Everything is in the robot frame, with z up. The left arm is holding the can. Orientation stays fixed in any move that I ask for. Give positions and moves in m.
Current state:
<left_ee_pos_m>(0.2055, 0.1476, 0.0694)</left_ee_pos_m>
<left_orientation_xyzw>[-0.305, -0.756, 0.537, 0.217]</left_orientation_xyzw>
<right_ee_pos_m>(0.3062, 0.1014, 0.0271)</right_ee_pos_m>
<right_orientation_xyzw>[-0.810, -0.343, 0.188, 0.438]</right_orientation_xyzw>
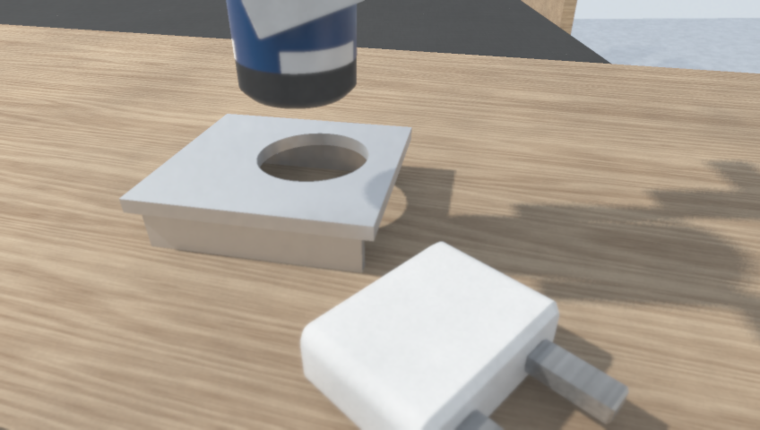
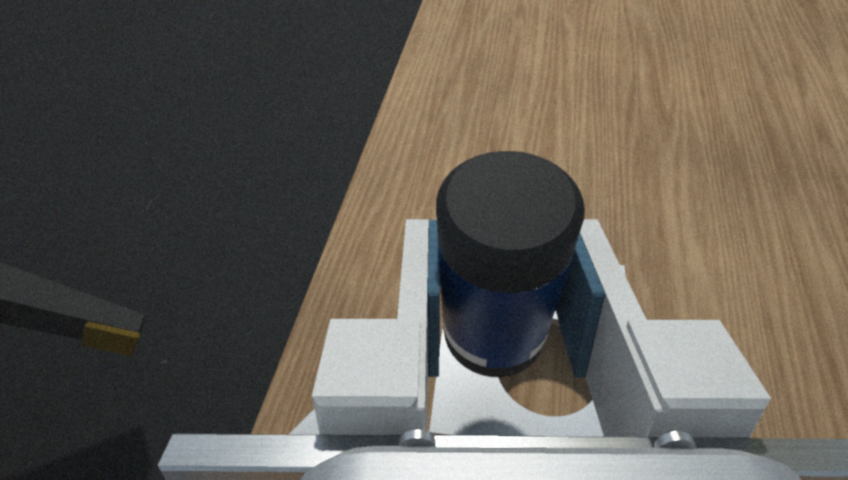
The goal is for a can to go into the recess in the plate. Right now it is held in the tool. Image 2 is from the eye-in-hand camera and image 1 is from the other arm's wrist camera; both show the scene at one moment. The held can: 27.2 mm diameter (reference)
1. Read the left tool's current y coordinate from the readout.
0.1476 m
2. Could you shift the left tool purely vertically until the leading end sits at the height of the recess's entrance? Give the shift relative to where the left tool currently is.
(0.0000, 0.0000, -0.0264)
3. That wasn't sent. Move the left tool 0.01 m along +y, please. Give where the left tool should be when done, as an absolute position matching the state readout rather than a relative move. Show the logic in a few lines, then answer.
Now at (0.2055, 0.1476, 0.0694)
Move by (0.0000, 0.0100, 0.0000)
x: 0.2055 + 0.0000 = 0.2055
y: 0.1476 + 0.0100 = 0.1576
z: 0.0694 + 0.0000 = 0.0694
=> (0.2055, 0.1576, 0.0694)
